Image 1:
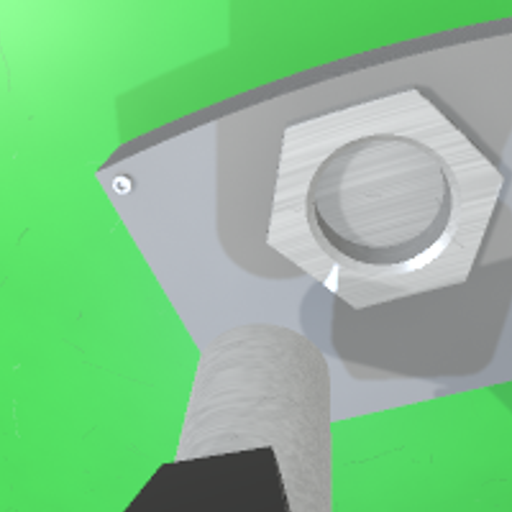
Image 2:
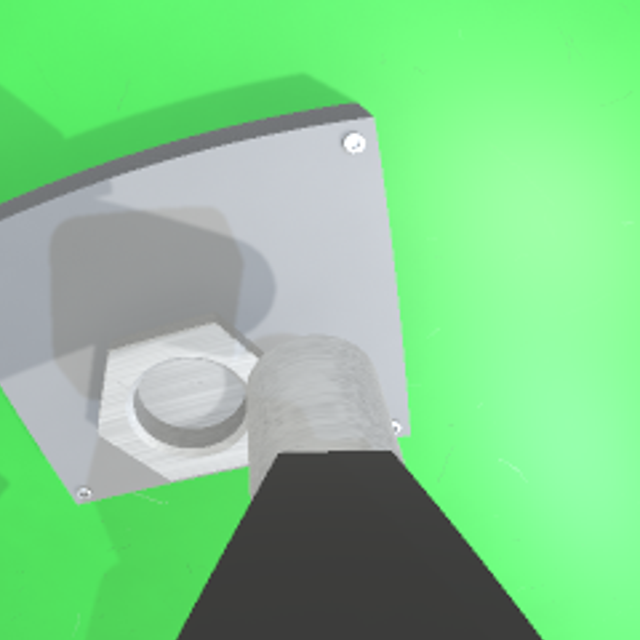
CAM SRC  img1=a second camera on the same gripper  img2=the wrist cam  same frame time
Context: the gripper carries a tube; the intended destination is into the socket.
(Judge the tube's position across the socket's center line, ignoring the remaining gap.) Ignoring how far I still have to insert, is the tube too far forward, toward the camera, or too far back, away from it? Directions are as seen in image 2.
It's too far forward.
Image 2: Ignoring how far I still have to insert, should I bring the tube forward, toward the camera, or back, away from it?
I should bring it back.
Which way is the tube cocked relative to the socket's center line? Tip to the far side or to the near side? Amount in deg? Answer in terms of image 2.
near side, 0.9°
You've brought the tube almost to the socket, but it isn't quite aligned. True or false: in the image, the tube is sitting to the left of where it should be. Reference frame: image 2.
False
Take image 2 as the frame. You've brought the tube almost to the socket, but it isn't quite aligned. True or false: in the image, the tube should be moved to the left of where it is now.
True
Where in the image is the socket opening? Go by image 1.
(384,208)
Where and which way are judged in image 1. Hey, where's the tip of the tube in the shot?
(263,378)
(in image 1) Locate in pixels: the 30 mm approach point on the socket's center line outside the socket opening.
(402,273)
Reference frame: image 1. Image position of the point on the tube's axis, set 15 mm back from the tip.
(257,425)
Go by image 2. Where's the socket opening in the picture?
(189,410)
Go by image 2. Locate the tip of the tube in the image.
(312,390)
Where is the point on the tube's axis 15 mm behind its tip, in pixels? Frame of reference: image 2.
(320,435)
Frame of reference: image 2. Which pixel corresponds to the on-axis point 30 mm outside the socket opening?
(184,485)
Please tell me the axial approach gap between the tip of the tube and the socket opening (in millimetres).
27.3 mm
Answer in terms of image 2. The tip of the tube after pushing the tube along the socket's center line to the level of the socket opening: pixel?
(301,328)
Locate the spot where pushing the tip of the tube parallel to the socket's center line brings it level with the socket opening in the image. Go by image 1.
(270,309)
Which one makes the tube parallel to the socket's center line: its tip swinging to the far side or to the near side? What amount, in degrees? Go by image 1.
near side, 0.9°
